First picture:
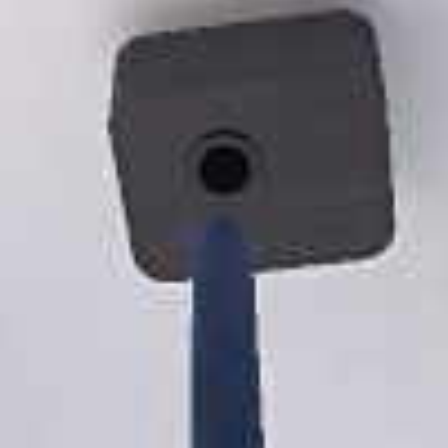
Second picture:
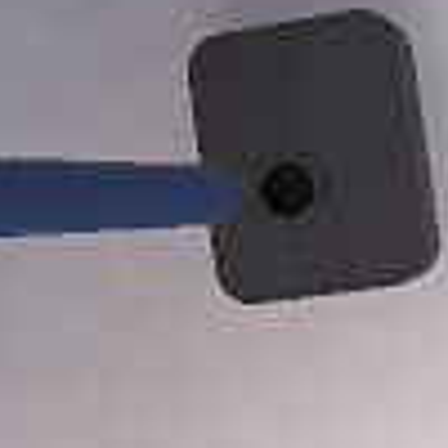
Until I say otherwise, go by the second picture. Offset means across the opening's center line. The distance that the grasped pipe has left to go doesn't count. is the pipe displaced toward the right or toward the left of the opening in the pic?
toward the left
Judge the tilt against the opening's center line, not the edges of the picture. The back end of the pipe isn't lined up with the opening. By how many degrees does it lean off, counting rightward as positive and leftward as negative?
-7°
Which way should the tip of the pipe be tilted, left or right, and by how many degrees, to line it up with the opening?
Left, 7 degrees
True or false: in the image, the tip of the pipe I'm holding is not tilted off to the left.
True
